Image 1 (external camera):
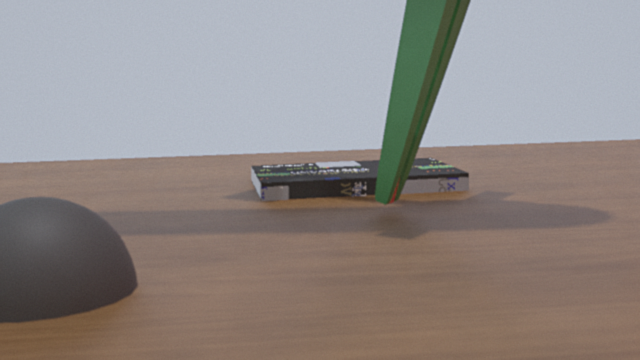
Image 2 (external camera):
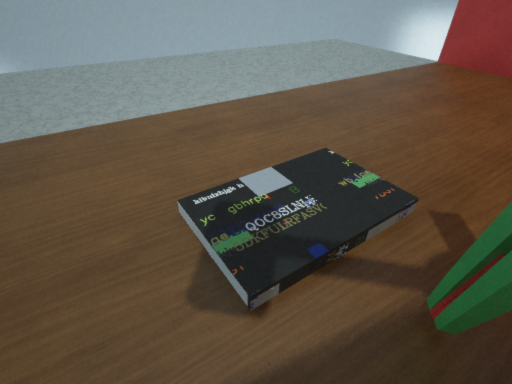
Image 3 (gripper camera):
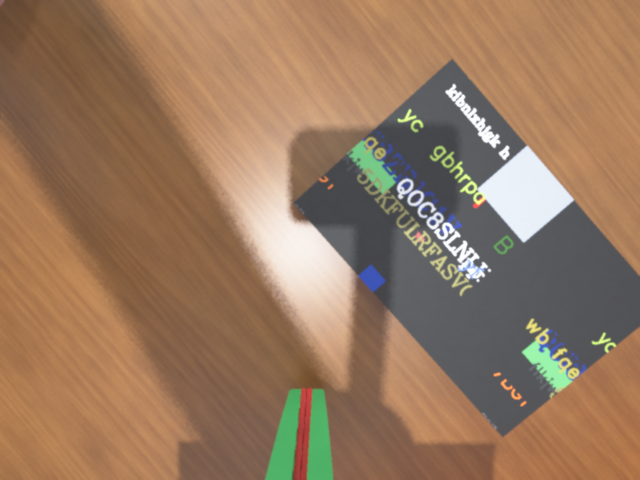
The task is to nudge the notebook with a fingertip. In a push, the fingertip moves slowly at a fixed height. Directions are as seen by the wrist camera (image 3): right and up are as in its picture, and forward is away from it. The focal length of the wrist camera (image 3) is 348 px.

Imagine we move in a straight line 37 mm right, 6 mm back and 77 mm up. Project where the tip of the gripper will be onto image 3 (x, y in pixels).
[396, 211]

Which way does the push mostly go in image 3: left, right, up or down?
up

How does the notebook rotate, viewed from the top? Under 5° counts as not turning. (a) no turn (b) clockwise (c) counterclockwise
b
